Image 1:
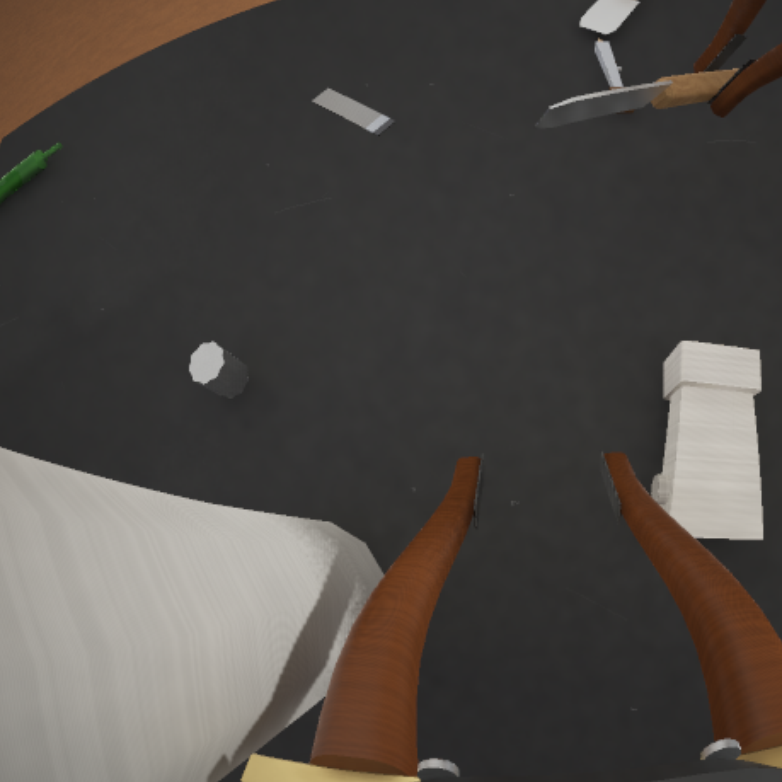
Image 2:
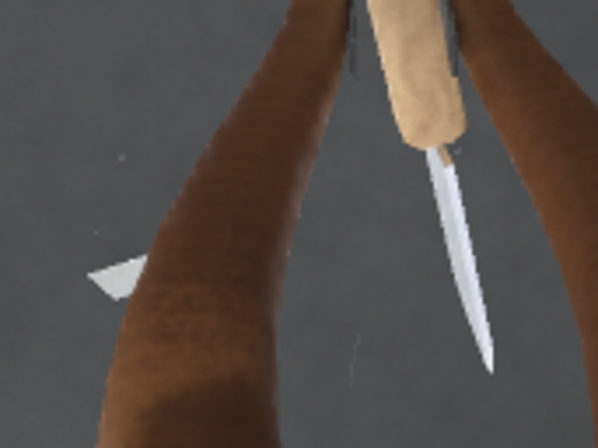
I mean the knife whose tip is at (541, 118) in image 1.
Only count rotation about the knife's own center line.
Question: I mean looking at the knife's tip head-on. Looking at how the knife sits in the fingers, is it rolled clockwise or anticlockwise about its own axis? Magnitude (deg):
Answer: Clockwise, 9°
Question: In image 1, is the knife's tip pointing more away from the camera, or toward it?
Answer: Toward
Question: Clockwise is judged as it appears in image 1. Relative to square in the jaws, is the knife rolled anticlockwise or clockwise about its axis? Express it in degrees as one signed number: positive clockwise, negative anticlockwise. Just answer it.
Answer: +9
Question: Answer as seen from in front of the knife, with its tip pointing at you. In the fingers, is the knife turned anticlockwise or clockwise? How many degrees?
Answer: Clockwise, 9°
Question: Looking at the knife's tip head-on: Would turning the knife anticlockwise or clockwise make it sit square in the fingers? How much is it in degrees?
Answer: Anticlockwise, 9°
